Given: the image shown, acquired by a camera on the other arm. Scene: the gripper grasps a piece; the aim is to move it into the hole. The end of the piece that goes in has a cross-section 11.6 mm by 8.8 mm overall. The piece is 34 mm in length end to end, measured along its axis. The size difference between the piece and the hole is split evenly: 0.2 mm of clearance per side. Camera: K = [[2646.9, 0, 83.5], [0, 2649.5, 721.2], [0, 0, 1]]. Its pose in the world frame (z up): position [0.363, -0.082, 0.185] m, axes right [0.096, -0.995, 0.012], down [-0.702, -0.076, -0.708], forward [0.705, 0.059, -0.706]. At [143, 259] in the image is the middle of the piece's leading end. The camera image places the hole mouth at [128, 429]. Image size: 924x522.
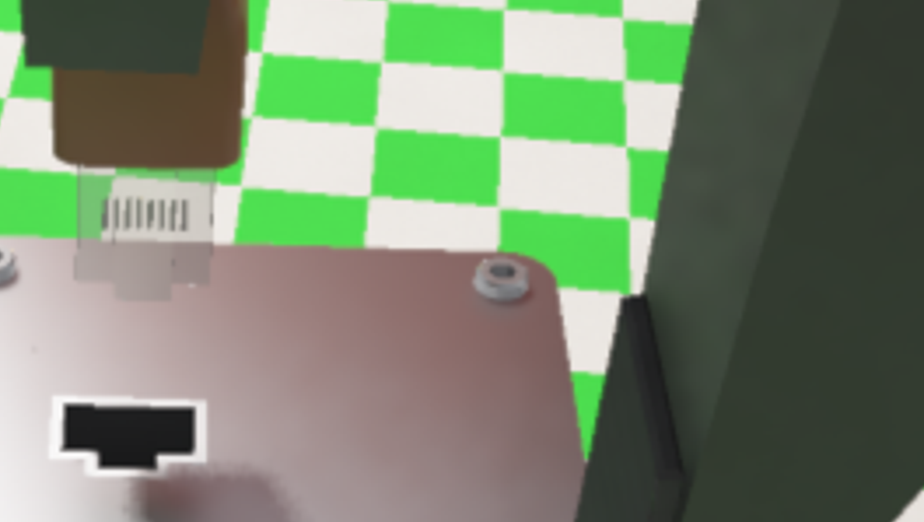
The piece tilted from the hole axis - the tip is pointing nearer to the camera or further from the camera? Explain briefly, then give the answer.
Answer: If it were straight, the piece would be seen about 55° from end-on
It's seen about 47° from end-on
Its top leans 55 - 47 = 8° nearer to the camera, so its tip points further from the camera
So: Further

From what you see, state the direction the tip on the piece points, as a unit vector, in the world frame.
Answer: [0.13, 0.00, -0.99]

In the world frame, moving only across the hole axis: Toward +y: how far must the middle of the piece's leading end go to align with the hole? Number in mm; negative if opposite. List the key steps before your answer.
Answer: Move to the right ≈ -0.8 mm, along [0.06, -1.00, 0.00]
Move further from the camera ≈ -5.9 mm, along [1.00, 0.06, 0.00]
y: -0.8 × -1.0 + -5.9 × 0.06 = 0.4 mm
So: +0.4

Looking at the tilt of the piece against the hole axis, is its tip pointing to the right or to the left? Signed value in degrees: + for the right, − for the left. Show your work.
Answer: Tip at [143, 259]
10 mm back along its center line: [145, 171]
If it were straight, that would be at [146, 161]
The difference has a component of 0.5 px to the left
At about 11.76 px/mm, that's 0.5 / 11.76 = 0.0 mm
Its top leans asin(0.0 / 10) = 0° that way
So: 0

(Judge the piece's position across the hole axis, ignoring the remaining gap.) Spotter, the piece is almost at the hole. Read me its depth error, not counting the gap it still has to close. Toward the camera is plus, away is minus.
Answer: -5.9 mm

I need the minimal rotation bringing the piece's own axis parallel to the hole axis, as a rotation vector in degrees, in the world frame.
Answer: [0, 8, 0]
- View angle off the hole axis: 51°
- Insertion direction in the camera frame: [-0.01, 0.71, 0.71]
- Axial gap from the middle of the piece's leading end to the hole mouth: 14.3 mm
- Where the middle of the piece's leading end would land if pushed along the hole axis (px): [139, 389]
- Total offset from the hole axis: 6.0 mm
